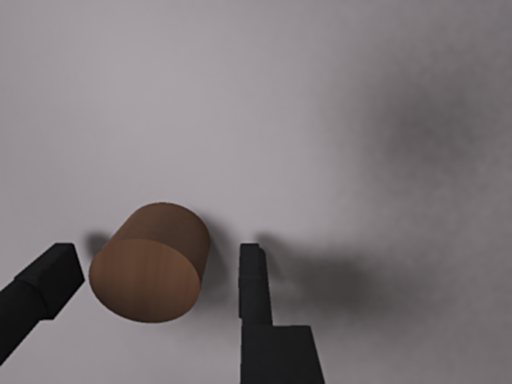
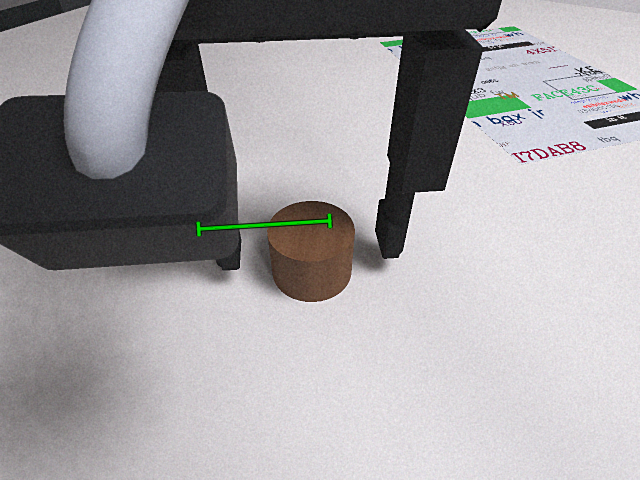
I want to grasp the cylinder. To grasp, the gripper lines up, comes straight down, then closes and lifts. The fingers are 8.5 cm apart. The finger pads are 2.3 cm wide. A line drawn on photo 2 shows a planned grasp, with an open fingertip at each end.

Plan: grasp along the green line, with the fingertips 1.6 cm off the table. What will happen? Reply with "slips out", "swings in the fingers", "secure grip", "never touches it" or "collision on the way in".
collision on the way in
